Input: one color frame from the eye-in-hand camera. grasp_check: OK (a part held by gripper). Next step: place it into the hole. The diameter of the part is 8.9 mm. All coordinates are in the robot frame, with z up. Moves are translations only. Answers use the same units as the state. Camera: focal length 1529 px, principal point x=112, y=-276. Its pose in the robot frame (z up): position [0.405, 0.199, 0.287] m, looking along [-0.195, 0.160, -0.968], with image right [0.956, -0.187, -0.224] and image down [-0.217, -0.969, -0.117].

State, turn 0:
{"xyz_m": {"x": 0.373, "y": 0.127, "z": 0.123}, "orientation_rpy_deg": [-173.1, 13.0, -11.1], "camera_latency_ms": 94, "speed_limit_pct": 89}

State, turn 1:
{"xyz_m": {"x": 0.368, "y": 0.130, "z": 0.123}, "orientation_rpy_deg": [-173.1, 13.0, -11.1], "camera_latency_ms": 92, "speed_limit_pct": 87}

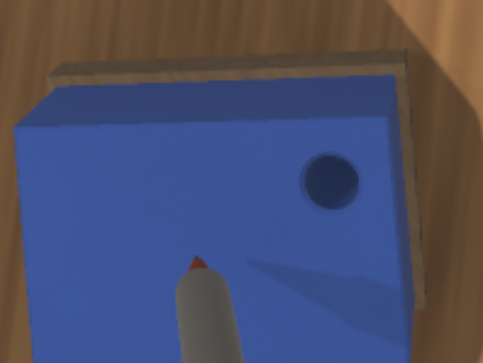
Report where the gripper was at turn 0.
{"x": 0.373, "y": 0.127, "z": 0.123}

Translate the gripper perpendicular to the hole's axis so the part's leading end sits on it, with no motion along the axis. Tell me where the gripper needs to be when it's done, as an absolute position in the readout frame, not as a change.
{"x": 0.393, "y": 0.137, "z": 0.124}
